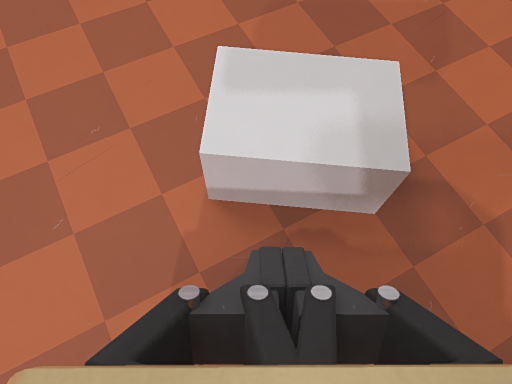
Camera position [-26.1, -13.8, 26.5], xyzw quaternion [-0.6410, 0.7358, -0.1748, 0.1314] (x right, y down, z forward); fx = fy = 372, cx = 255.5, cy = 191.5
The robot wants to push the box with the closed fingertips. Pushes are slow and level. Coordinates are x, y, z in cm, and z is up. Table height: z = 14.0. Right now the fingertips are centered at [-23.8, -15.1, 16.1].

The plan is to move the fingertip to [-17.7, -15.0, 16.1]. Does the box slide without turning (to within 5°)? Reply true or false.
false
